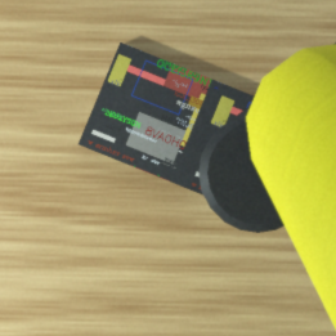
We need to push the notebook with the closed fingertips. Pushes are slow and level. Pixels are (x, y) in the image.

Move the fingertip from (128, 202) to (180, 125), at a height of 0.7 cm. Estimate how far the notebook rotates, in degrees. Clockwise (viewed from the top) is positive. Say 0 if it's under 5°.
0
